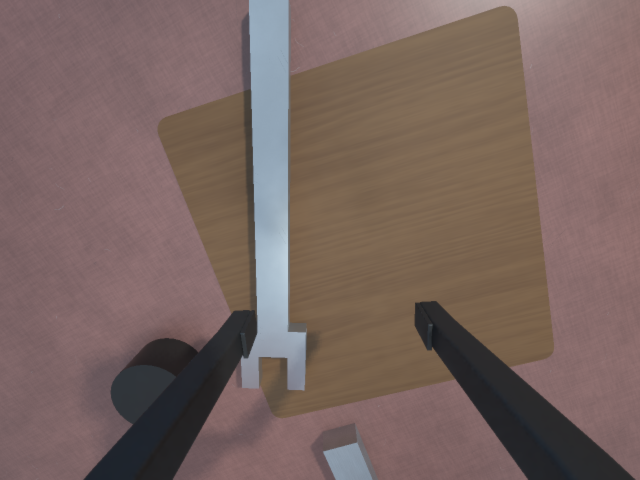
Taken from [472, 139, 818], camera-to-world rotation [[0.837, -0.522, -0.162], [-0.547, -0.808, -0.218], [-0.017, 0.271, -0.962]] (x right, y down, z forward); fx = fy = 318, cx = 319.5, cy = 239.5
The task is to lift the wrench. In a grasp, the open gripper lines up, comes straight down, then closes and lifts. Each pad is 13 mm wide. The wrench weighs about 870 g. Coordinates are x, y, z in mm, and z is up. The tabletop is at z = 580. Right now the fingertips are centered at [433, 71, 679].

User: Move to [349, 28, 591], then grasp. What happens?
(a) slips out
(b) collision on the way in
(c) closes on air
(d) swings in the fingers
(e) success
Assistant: d

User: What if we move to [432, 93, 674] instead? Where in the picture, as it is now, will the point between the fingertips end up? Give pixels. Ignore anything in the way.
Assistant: [308, 280]

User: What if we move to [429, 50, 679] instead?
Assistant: [350, 354]

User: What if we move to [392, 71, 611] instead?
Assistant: [283, 296]

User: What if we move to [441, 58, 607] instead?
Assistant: [351, 275]

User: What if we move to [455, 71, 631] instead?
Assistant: [362, 260]

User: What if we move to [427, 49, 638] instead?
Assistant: [344, 315]

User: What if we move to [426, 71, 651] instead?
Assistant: [323, 298]

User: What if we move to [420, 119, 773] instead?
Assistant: [138, 419]
